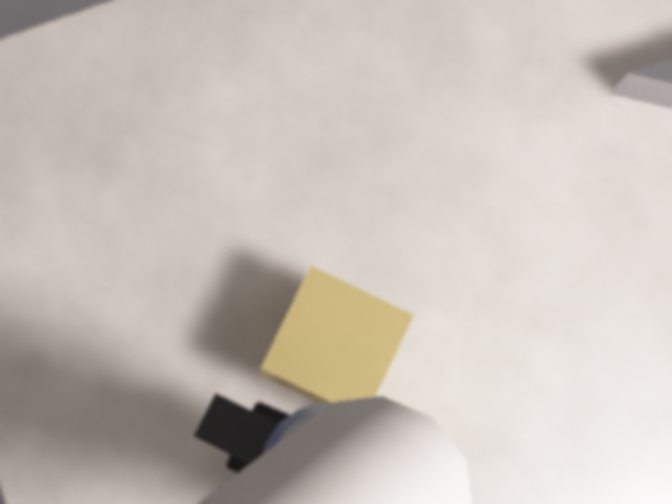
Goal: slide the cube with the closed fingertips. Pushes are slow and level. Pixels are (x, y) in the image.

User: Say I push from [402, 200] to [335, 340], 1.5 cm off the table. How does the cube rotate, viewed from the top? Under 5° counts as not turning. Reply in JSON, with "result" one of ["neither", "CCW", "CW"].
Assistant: {"result": "neither"}

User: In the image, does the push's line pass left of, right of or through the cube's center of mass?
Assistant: Through it

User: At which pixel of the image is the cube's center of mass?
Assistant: [334, 346]

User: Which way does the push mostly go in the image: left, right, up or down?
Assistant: down
